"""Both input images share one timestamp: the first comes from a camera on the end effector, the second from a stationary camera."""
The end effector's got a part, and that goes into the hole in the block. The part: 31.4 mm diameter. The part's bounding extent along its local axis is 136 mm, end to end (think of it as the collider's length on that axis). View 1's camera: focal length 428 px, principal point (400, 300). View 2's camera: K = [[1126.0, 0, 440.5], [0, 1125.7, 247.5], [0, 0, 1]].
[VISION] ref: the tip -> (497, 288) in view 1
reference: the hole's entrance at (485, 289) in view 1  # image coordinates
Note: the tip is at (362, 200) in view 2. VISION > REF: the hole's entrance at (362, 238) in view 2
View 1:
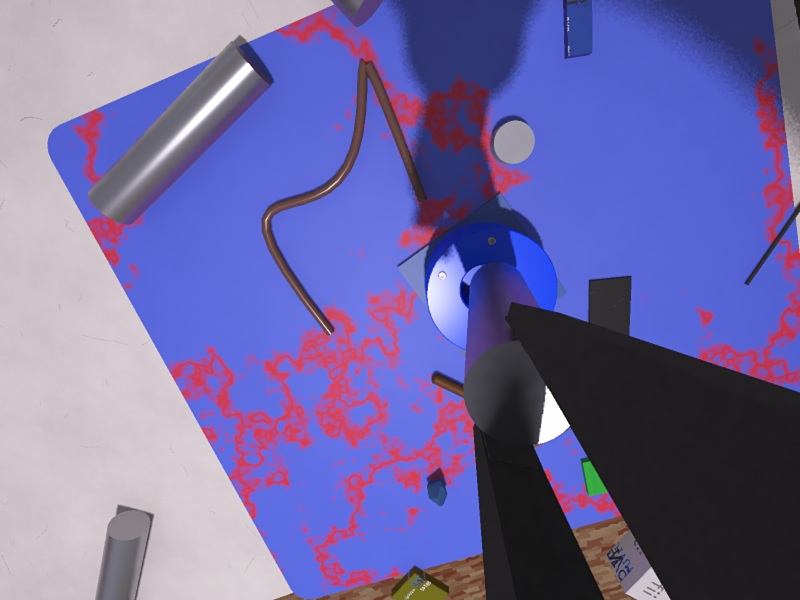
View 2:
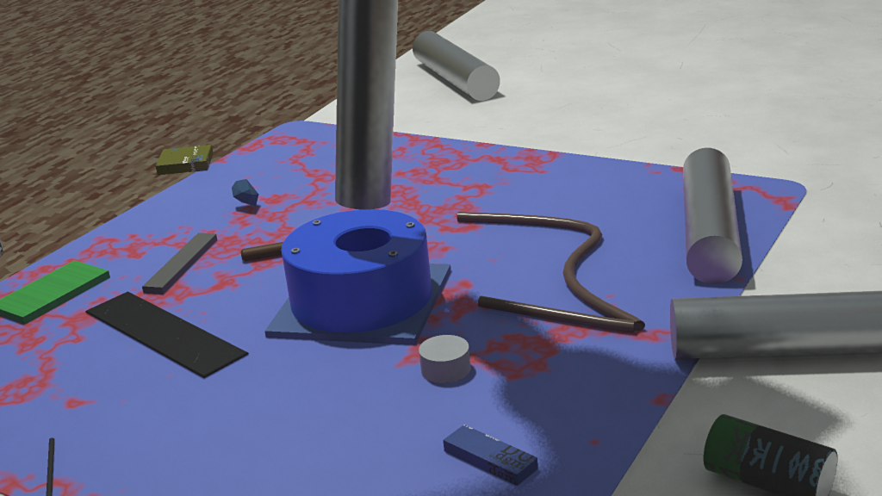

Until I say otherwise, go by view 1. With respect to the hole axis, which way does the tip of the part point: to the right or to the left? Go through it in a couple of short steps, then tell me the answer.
Tip at (497, 288)
50 mm back along its center line: (502, 311)
If it were straight, that would be at (518, 315)
The difference has a component of 16.1 px to the left
At about 2.15 px/mm, that's 16.1 / 2.15 = 7.5 mm
Its back end leans asin(7.5 / 50) = 9° that way, so its tip points to the right
So: Right

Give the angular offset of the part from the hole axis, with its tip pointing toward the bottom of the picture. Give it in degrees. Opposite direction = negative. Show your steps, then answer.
Tip at (497, 288)
50 mm back along its center line: (502, 311)
If it were straight, that would be at (518, 315)
The difference has a component of 3.4 px toward the top of the picture
At about 2.05 px/mm, that's 3.4 / 2.05 = 1.7 mm
Its back end leans asin(1.7 / 50) = 2° that way, so its tip points toward the bottom of the picture
So: 2

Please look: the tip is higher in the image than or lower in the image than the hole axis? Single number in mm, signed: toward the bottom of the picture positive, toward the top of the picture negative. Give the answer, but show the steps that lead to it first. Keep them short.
Tip at (497, 288), hole at (485, 289)
Gap along the axis ≈ 26.9 mm
Pushed straight in, it lands at (488, 278)
Its miss has a component of 11.0 px toward the top of the picture
Scale that way ≈ 1.52 px/mm
Offset = 11.0 / 1.52 = 7.2 mm
So: -7.2
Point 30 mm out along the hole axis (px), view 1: (494, 302)
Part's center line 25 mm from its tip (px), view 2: (364, 157)
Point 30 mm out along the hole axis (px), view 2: (356, 190)
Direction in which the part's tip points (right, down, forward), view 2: [-0.05, 0.93, 0.38]
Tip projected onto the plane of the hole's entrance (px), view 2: (368, 242)
